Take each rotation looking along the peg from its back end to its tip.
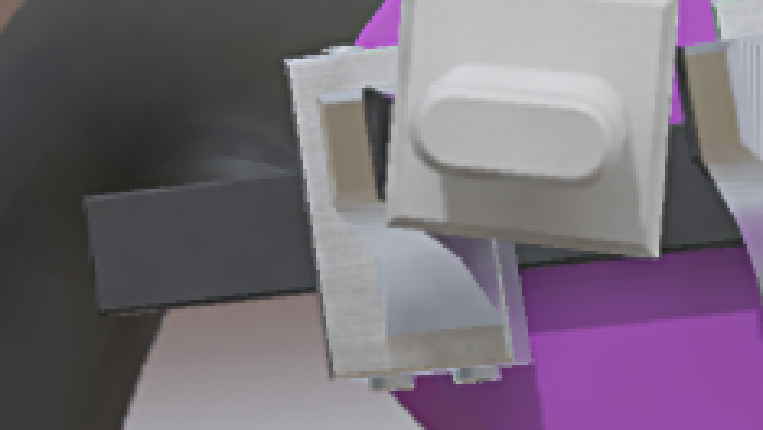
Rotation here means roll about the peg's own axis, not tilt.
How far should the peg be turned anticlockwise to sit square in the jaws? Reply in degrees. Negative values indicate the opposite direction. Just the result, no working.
-14

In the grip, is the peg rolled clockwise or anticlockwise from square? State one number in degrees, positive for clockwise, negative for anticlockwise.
-14
